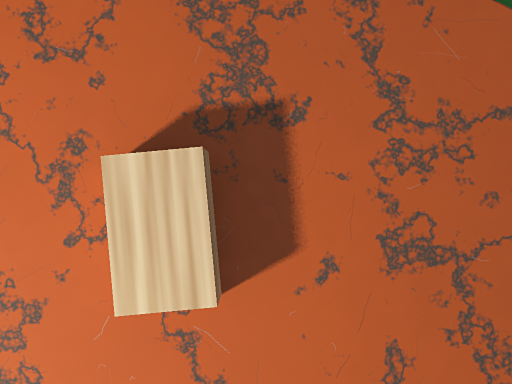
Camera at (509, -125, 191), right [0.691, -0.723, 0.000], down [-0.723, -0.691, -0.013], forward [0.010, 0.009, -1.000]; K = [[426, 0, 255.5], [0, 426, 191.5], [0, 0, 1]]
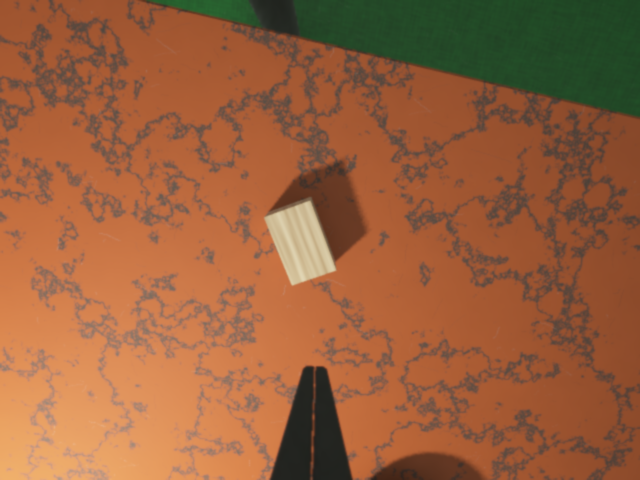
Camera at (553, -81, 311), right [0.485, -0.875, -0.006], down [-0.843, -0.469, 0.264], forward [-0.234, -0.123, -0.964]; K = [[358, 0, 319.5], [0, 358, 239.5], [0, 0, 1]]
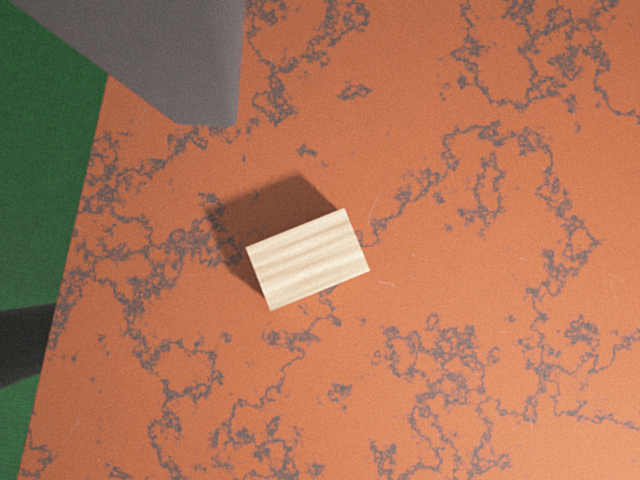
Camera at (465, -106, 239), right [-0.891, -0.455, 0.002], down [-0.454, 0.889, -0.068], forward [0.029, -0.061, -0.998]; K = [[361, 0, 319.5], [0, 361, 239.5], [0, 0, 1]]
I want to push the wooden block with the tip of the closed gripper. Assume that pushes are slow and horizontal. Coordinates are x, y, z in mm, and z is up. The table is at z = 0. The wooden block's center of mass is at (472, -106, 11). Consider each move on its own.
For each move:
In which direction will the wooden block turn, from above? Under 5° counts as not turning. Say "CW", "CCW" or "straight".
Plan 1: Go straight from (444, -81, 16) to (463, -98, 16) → straight
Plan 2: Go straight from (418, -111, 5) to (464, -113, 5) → CCW
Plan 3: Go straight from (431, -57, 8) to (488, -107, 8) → CW
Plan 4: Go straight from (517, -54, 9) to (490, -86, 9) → straight
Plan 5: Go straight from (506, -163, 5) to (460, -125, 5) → CW
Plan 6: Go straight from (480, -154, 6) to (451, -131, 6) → CW
